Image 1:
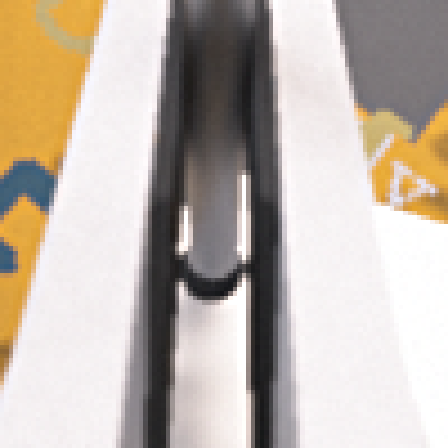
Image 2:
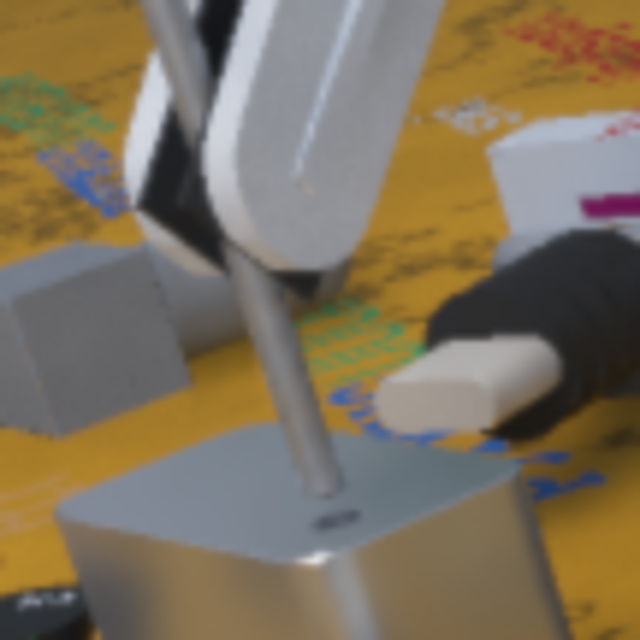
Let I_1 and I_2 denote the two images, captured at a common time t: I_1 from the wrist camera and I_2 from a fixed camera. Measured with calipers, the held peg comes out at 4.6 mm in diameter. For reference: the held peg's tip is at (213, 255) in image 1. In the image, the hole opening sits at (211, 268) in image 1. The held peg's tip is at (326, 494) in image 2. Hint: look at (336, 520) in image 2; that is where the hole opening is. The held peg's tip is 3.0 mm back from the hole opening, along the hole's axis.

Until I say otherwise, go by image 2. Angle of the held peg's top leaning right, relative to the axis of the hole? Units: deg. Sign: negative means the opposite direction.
0
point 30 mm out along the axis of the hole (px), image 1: (215, 126)
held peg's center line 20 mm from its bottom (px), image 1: (216, 163)
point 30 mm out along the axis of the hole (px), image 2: (248, 255)
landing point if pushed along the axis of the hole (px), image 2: (335, 520)
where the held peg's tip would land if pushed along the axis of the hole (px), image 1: (213, 267)
